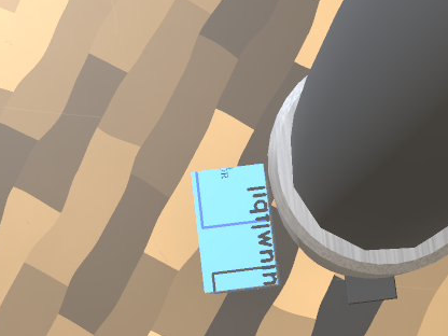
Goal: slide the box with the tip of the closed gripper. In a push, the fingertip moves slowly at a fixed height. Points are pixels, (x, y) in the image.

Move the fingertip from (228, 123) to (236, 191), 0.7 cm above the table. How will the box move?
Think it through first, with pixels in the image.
In the image, it goes mostly down.
The center of mass is at (238, 232). Projected to the push's height, it's at (241, 235).
The push's line passes through the center of mass.
Pushing down, through the center of mass, slides it with almost no turn.
Answer: It slides along with almost no turn.
